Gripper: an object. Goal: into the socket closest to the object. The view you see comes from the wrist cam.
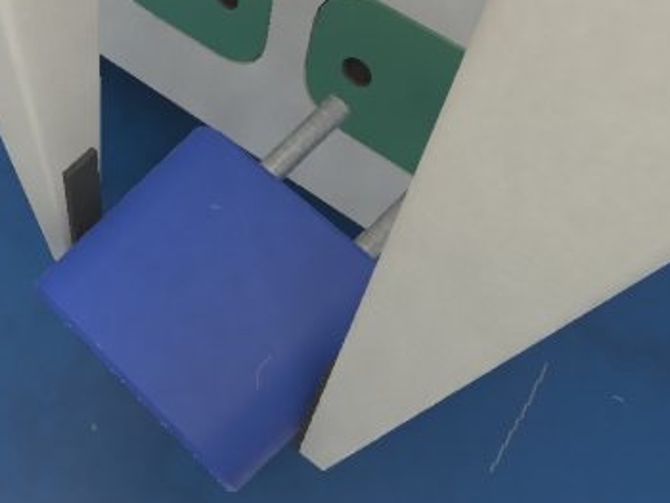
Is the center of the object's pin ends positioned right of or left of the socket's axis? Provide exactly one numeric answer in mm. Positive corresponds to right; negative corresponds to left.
2.0
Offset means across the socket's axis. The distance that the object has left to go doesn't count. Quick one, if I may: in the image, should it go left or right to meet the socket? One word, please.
left
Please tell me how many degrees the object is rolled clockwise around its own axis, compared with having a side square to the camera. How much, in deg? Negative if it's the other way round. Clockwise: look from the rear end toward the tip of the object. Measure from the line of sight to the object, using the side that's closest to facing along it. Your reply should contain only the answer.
-16.3
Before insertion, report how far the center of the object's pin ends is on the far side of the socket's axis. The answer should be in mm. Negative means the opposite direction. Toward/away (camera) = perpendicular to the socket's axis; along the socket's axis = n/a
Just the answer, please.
-3.3
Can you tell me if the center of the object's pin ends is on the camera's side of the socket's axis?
yes
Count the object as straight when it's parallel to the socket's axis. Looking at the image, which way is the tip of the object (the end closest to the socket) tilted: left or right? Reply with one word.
right
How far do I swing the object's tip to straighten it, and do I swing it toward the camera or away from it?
14.9°, away from the camera
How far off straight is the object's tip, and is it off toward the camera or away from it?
14.9°, toward the camera
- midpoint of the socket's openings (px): [406, 102]
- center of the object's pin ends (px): [389, 140]
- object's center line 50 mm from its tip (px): [149, 371]
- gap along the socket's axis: 10.0 mm
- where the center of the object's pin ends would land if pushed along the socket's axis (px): [427, 99]
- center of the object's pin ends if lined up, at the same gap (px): [369, 141]
